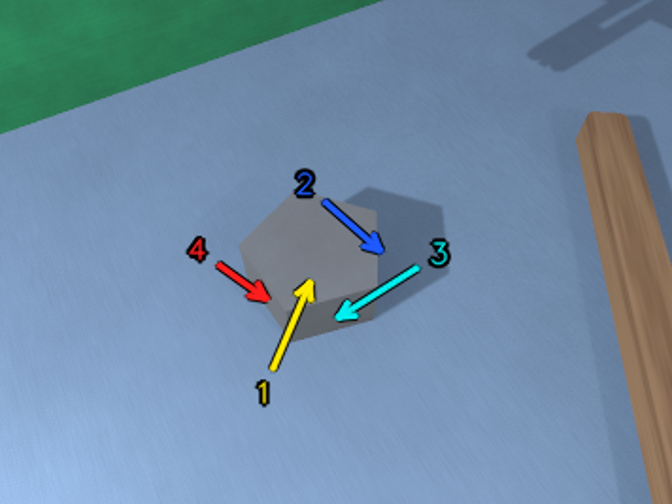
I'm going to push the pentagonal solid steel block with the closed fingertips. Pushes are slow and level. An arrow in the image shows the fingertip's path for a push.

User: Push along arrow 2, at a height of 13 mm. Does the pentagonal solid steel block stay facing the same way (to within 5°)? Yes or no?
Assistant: No
